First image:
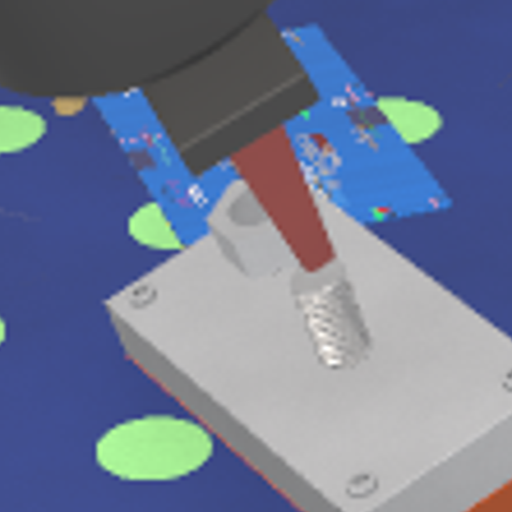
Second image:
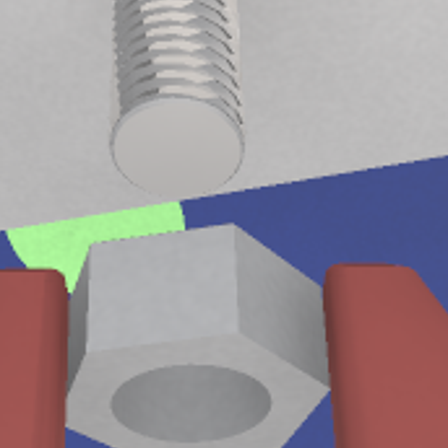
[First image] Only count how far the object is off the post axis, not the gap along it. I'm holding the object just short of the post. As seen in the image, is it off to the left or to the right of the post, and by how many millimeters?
To the left, 4.3 mm
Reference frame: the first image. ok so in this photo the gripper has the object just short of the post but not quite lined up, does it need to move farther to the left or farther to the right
farther to the right
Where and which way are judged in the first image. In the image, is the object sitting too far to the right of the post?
No
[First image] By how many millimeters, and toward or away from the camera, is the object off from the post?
1.1 mm toward the camera.
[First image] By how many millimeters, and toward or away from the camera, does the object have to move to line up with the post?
1.1 mm away from the camera.
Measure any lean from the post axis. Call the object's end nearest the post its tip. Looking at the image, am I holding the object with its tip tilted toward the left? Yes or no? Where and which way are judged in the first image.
No
